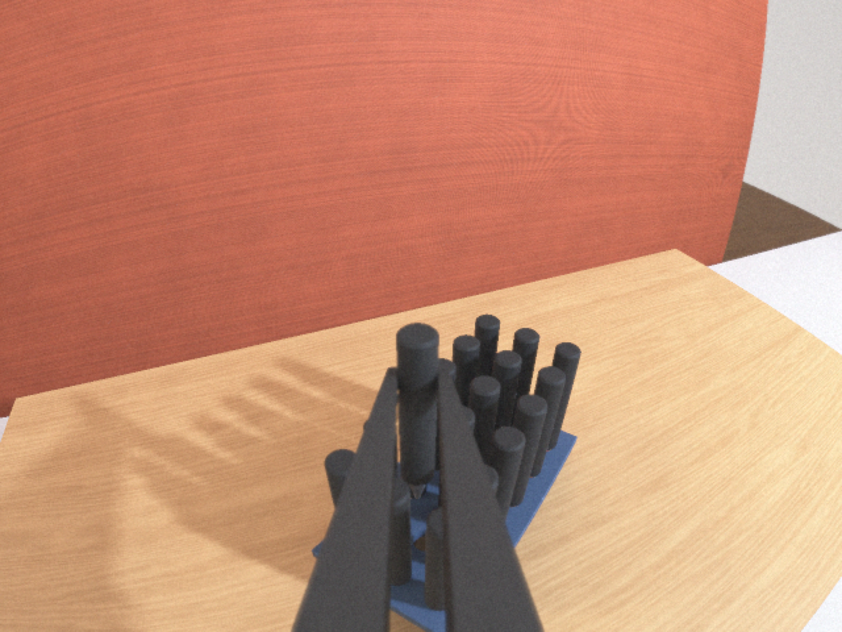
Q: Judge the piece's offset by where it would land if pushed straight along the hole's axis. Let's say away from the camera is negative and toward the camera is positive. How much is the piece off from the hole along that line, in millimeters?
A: -1.1 mm
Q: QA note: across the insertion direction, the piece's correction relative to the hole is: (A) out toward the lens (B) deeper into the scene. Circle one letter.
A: A
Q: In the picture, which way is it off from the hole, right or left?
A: left
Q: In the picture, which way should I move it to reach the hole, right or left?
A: right
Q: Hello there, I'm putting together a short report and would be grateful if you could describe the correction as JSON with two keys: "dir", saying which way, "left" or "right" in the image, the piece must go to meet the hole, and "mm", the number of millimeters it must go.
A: {"dir": "right", "mm": 3.6}
